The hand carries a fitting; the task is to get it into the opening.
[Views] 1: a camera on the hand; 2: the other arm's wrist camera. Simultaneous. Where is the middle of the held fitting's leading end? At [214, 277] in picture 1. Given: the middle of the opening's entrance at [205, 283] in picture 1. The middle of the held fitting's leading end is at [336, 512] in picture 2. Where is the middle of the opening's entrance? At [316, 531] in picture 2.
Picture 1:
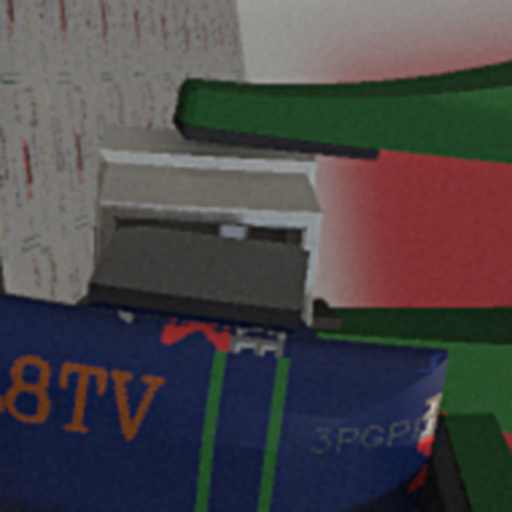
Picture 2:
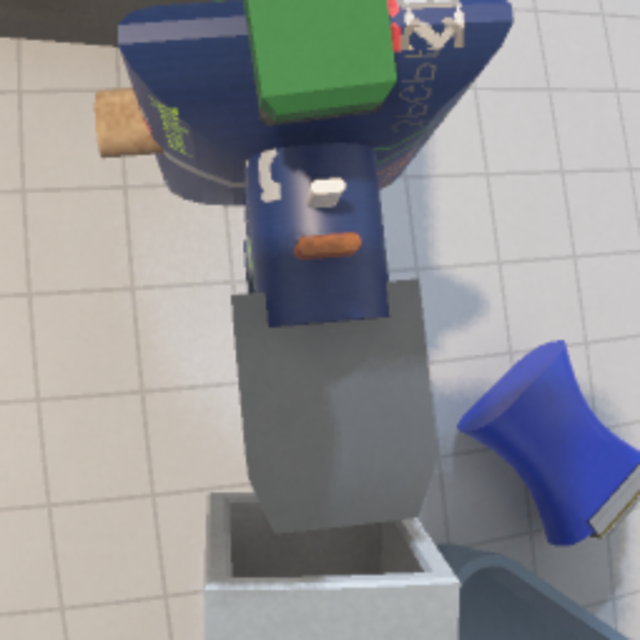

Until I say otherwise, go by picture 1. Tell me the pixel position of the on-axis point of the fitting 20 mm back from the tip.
[189, 355]
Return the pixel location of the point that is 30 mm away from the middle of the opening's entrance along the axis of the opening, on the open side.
[211, 388]
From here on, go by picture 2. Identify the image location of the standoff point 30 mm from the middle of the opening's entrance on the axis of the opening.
[319, 218]
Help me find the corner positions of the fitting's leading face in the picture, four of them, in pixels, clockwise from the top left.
[267, 507], [386, 494], [417, 517], [274, 533]
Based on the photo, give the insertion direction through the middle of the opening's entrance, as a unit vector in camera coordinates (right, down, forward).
[-0.01, 1.00, -0.02]
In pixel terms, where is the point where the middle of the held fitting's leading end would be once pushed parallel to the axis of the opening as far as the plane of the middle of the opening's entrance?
[335, 534]
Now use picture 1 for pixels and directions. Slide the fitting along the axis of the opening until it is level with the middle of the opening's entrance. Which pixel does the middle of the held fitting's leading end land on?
[213, 271]
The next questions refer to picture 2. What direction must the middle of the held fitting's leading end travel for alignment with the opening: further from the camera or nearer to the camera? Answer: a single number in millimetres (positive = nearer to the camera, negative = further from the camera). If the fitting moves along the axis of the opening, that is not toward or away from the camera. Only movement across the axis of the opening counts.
-1
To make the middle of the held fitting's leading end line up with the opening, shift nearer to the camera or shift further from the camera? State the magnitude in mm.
1 mm further
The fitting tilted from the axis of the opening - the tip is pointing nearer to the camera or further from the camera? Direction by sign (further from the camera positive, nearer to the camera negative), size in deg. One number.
-9
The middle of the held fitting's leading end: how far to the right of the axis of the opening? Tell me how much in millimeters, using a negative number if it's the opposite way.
+2
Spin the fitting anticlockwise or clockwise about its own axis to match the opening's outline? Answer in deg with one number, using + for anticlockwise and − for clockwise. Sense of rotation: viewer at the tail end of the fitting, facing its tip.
0
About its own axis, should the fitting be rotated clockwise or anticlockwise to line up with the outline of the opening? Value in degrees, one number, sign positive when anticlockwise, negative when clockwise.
0
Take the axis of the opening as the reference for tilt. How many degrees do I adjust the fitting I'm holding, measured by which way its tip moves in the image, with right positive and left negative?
-6°
